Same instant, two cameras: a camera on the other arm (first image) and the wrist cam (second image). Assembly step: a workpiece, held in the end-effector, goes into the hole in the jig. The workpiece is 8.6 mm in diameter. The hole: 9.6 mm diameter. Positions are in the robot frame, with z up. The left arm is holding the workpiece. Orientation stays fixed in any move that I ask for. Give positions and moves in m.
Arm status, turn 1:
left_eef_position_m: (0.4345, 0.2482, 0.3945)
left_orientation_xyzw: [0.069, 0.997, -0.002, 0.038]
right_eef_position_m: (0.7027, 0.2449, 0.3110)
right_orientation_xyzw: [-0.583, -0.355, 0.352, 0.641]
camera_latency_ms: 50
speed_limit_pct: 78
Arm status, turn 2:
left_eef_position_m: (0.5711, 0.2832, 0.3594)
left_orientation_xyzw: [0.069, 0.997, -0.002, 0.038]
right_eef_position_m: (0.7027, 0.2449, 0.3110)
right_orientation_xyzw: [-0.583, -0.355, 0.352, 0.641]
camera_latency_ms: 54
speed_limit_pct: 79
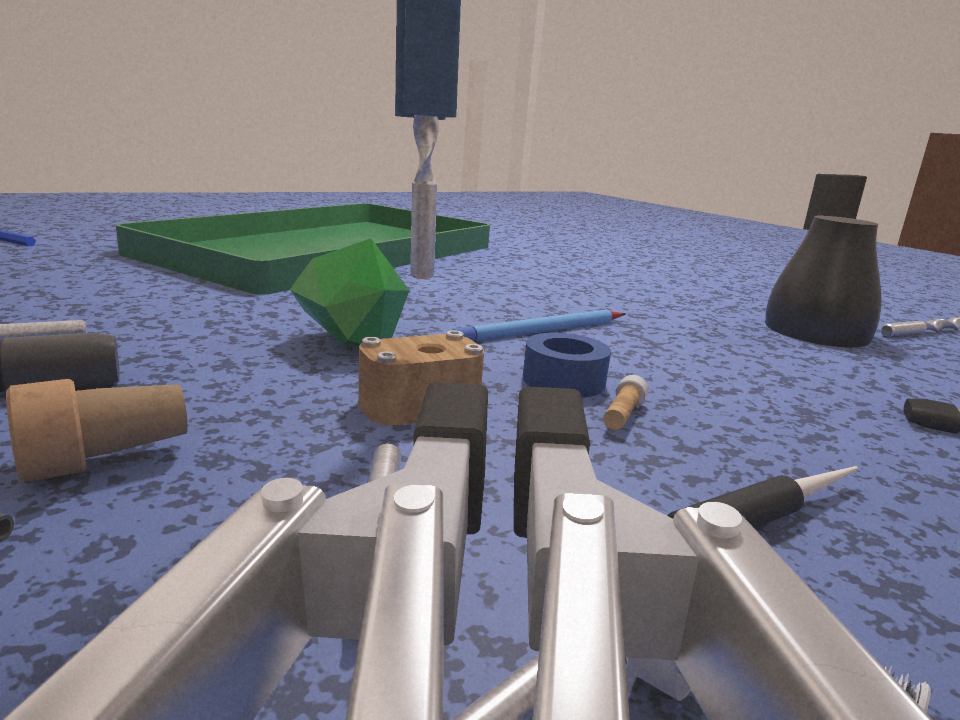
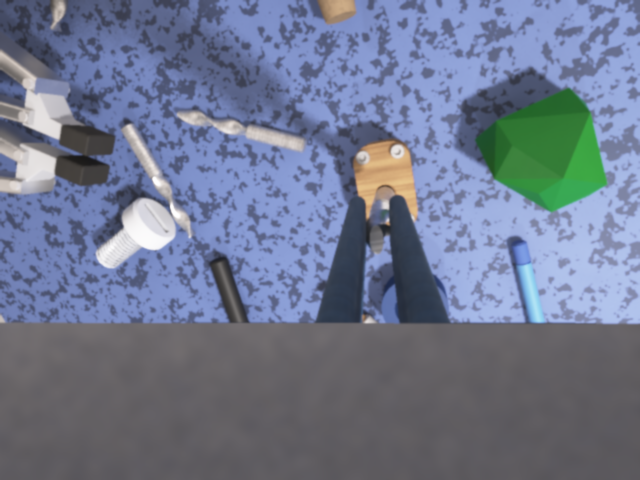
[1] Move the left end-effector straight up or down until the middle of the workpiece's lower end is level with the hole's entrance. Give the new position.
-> (0.5711, 0.2832, 0.3324)
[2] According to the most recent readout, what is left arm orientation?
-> [0.069, 0.997, -0.002, 0.038]
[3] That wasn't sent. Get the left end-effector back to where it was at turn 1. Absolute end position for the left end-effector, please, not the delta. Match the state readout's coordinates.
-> (0.4345, 0.2482, 0.3945)
